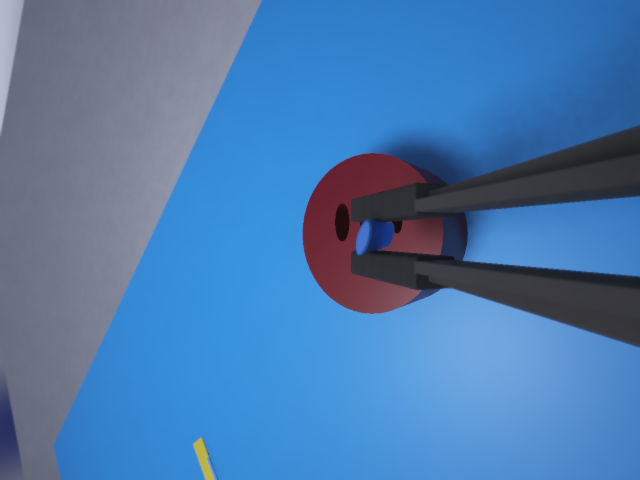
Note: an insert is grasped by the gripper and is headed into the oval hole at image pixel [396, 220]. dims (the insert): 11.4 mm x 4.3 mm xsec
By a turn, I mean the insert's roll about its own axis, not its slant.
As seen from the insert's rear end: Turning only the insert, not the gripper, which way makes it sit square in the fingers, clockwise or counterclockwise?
counterclockwise
